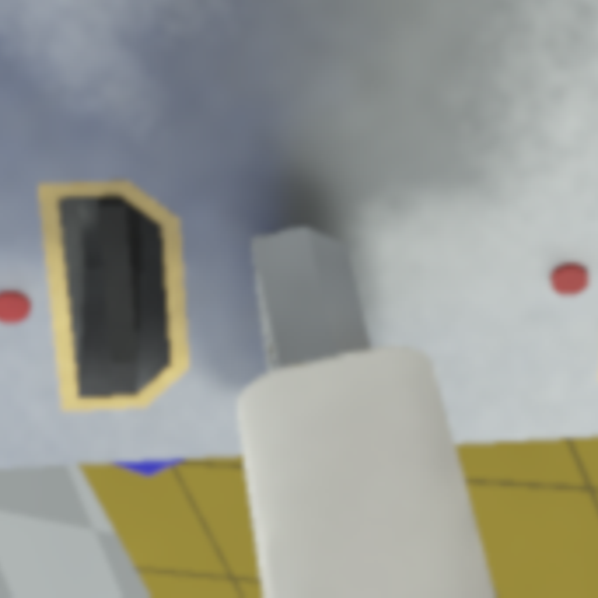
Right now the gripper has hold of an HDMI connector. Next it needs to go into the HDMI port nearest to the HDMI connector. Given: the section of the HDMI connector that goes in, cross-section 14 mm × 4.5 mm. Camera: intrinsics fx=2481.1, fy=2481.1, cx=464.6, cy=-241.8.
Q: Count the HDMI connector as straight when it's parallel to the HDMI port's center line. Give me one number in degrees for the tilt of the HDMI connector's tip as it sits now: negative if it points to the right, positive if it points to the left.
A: +9°
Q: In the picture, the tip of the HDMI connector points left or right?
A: left
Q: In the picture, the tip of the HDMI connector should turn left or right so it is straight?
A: right
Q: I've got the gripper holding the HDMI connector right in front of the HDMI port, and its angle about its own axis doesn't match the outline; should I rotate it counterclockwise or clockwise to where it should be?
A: Rotate it 3° clockwise.
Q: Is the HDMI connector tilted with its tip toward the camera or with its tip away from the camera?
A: It's tilted 8° with its tip toward the camera.
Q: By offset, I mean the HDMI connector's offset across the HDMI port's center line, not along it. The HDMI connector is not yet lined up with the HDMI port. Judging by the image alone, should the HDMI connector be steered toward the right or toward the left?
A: Toward the left
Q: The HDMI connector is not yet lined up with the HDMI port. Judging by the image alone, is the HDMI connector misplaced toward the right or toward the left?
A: Toward the right
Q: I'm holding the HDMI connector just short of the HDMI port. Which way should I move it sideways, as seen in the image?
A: Left.
